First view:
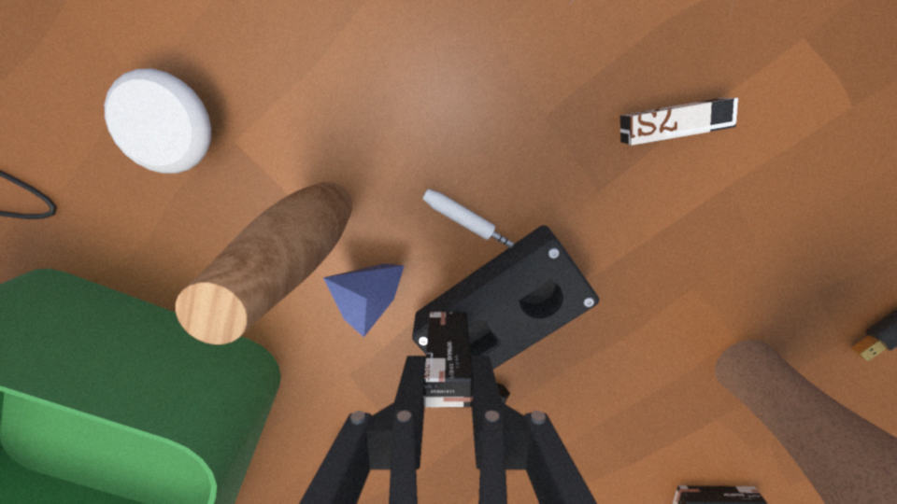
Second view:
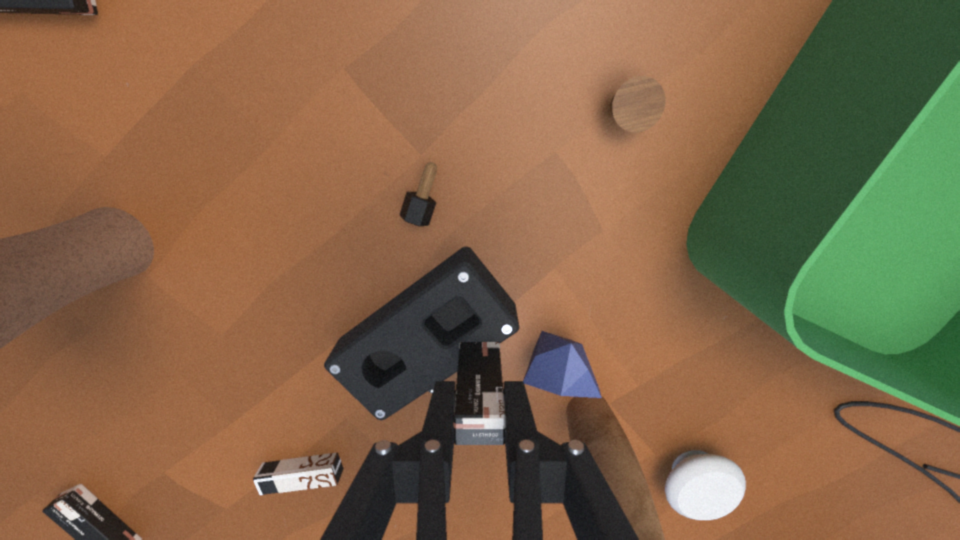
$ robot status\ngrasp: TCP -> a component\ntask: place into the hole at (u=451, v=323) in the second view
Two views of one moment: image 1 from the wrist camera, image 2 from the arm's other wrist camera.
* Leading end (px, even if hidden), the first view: [448, 323]
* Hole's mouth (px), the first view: [472, 343]
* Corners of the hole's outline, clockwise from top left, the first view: [445, 343], [480, 320], [500, 343], [465, 365]
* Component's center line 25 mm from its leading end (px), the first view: [448, 351]
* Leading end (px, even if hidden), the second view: [479, 353]
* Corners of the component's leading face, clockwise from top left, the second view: [461, 342], [497, 342], [497, 364], [461, 364]
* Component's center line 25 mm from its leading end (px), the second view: [479, 384]
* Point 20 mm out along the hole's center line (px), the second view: [449, 344]
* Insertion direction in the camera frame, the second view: [0.00, -0.36, 0.93]
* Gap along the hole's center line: 3.5 mm
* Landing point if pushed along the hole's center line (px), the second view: [479, 349]
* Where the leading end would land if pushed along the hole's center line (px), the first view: [448, 319]
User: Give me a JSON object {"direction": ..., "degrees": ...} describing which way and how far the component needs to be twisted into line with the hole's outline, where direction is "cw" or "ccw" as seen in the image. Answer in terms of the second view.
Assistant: {"direction": "ccw", "degrees": 37.4}
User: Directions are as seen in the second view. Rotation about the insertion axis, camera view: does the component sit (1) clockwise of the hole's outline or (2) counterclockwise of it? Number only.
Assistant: 1
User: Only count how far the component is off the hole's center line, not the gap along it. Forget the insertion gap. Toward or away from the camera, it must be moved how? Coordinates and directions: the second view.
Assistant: Toward the camera
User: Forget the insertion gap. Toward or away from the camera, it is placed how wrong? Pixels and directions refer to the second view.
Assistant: Too far away from the camera
